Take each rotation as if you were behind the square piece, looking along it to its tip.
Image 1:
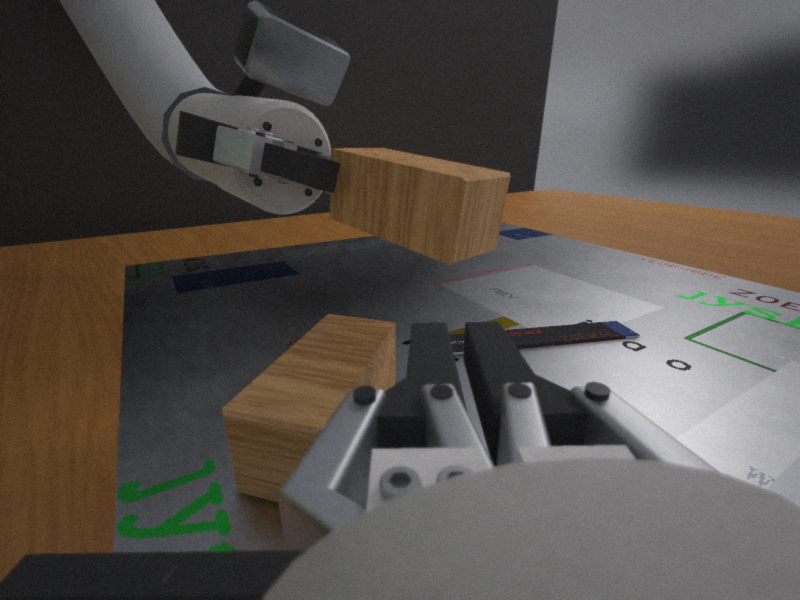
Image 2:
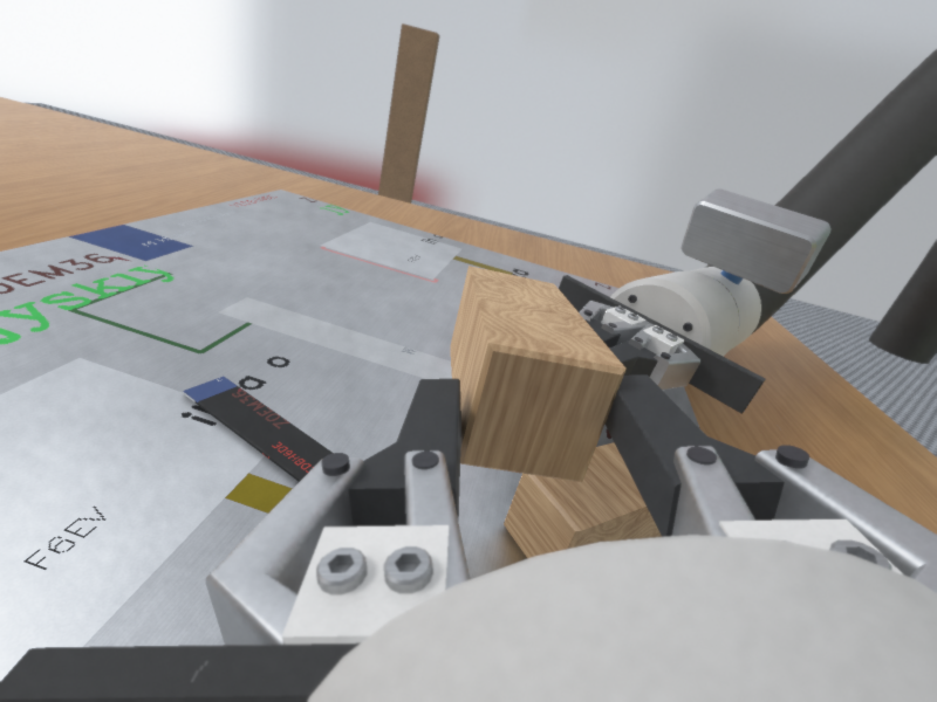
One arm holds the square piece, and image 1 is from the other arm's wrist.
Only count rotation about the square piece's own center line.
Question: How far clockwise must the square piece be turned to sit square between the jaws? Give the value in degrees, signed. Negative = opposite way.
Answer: -14
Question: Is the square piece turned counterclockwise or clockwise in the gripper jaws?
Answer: Clockwise
